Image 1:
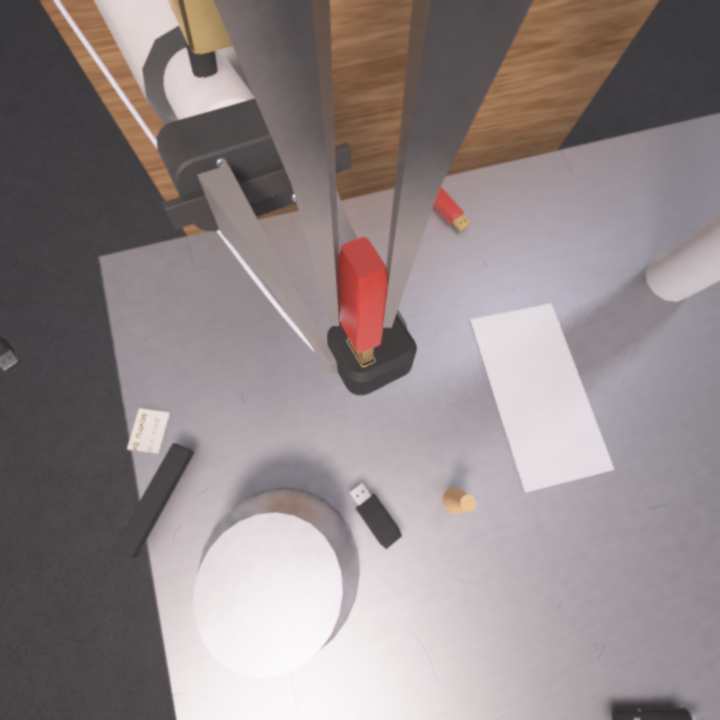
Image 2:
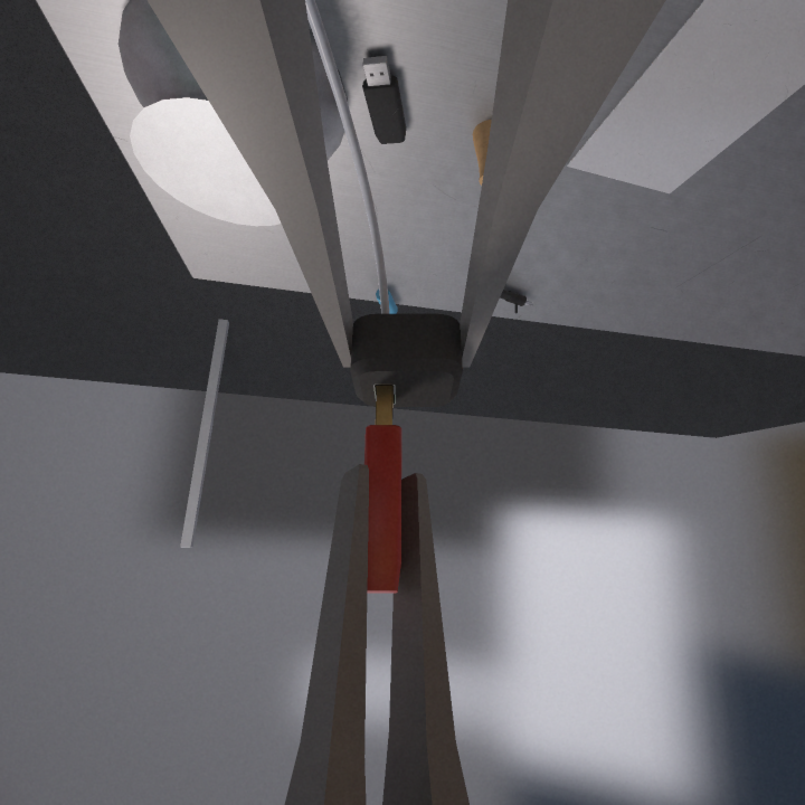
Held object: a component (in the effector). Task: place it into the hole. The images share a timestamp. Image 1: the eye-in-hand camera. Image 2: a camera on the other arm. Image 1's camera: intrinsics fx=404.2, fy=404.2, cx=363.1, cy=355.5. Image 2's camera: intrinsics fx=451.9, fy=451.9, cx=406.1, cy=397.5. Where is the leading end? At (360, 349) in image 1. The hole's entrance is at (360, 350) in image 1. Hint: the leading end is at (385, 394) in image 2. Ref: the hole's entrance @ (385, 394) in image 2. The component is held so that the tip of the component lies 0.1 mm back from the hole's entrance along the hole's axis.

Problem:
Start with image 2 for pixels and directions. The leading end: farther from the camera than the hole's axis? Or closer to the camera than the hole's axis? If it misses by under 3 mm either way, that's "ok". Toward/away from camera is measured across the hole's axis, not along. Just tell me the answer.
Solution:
ok
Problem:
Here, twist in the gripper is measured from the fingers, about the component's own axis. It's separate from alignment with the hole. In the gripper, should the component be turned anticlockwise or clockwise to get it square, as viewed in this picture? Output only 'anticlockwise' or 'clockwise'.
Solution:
clockwise
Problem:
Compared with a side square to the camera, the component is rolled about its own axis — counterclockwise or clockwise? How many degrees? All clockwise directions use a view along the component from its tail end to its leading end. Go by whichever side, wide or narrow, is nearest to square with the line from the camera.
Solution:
Counterclockwise, 1°
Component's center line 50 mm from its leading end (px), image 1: (363, 260)
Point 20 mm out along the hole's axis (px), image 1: (361, 321)
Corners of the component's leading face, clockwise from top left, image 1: (347, 339), (358, 334), (373, 359), (362, 364)
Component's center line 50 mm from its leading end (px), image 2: (380, 585)
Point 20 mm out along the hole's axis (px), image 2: (383, 462)
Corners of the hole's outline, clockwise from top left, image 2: (374, 384), (393, 384), (394, 403), (377, 403)
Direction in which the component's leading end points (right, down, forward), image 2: [0.00, -0.91, 0.42]
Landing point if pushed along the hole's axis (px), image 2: (385, 393)
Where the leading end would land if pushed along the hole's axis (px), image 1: (360, 349)
